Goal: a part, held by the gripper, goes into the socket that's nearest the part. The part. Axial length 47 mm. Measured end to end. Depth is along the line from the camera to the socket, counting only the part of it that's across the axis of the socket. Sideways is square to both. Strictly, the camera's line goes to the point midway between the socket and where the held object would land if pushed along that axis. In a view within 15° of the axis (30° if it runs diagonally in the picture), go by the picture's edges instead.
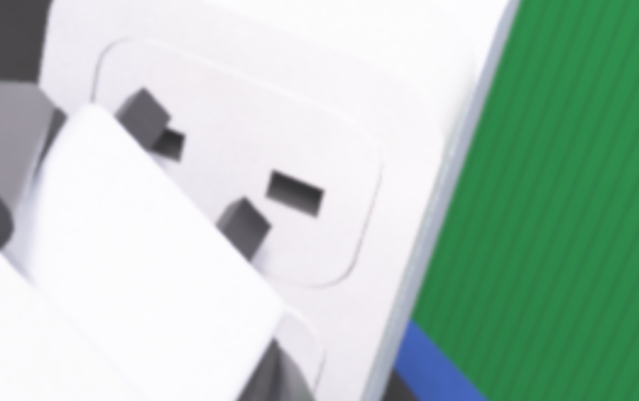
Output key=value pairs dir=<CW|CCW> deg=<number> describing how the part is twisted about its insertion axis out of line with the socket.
dir=CW deg=33.6

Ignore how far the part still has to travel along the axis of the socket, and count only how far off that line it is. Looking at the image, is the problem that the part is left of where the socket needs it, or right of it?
It's left of it.

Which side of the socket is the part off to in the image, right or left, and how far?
Left, 3.4 mm

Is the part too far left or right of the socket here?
left

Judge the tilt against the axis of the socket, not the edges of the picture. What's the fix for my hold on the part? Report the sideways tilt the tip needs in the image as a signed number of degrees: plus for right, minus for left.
-2.4°

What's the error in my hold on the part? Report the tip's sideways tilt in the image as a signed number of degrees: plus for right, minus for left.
2.4°

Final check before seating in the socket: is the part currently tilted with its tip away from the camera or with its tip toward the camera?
It is tilted with its tip 1.8° toward the camera.

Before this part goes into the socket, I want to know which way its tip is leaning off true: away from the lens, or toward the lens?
Toward the lens

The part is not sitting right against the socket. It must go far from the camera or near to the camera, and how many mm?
Far from the camera, by 1.0 mm.

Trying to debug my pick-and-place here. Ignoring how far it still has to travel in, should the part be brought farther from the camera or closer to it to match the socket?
Farther

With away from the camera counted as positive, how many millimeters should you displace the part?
1.0 mm
